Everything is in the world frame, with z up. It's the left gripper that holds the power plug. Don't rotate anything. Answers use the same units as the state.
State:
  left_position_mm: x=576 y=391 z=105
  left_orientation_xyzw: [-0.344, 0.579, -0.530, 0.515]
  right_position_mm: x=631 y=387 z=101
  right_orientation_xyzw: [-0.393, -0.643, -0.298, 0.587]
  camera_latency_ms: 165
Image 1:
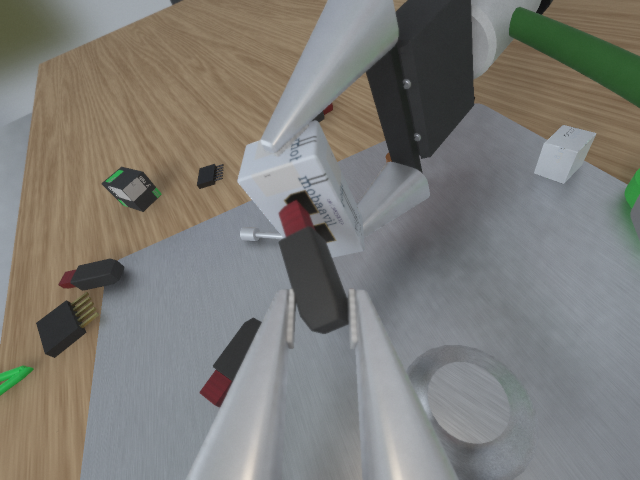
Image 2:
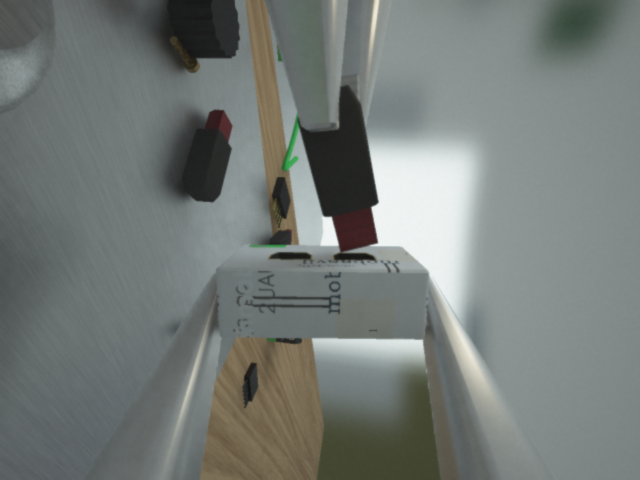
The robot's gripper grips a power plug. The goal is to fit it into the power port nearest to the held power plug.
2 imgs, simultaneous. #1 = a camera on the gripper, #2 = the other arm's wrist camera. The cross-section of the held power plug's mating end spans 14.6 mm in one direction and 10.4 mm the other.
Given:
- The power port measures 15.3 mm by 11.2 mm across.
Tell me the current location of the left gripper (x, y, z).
x=576 y=391 z=105
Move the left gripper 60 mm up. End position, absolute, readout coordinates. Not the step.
x=576 y=391 z=165
